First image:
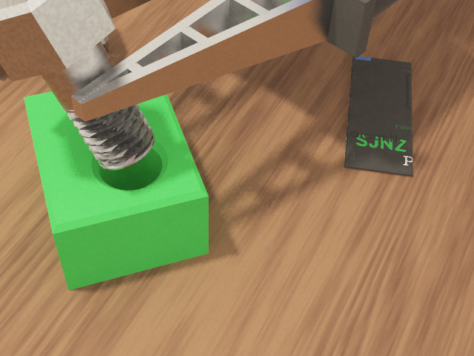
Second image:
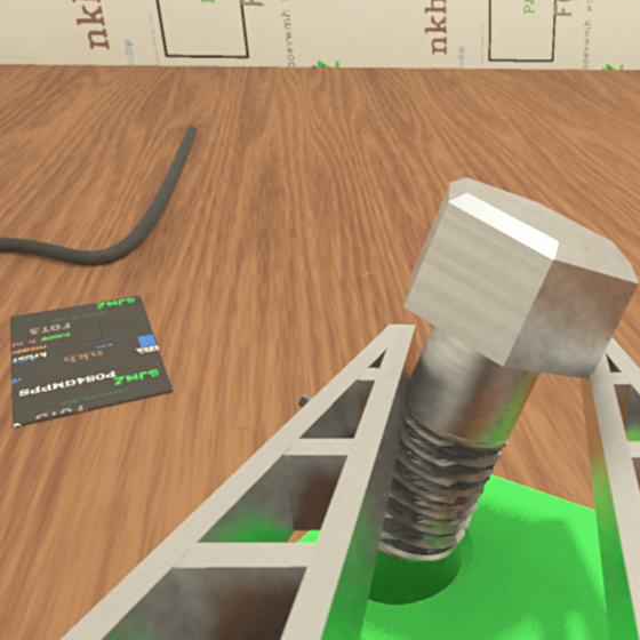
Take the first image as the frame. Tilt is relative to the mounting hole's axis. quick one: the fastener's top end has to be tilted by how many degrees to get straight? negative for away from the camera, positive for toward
+13°

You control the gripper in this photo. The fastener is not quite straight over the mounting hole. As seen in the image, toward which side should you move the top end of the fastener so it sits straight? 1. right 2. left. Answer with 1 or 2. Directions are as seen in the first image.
1
